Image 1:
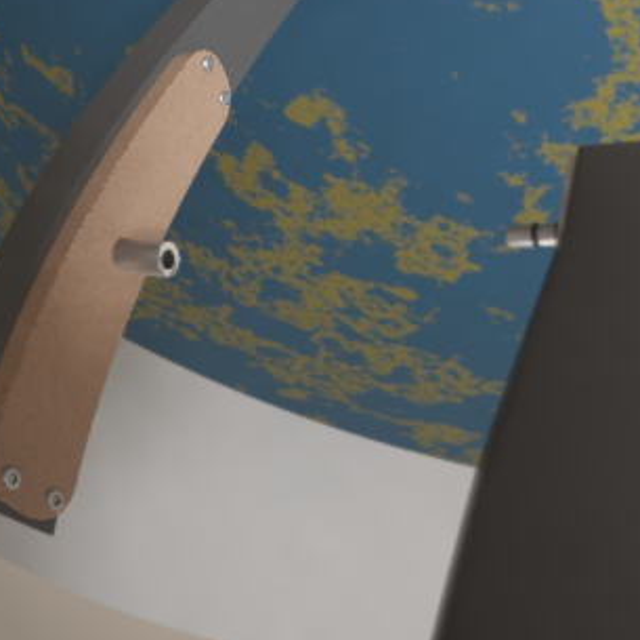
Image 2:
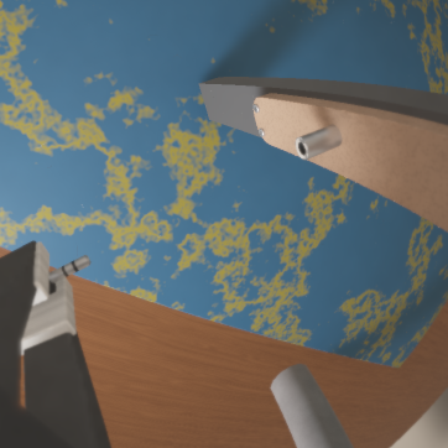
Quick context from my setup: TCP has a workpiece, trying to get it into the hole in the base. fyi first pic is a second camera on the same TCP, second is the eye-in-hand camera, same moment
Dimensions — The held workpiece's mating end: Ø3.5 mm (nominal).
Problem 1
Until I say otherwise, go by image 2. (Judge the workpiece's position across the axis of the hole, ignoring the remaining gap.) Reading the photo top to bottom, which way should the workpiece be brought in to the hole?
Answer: Toward the top
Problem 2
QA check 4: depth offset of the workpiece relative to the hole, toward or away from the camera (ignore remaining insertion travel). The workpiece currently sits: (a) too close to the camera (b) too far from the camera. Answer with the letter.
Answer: b
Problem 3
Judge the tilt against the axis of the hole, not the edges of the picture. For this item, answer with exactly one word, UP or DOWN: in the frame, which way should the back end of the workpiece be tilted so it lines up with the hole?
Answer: UP
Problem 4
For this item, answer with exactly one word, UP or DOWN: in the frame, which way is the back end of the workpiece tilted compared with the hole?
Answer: DOWN
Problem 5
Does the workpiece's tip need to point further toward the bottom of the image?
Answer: Yes
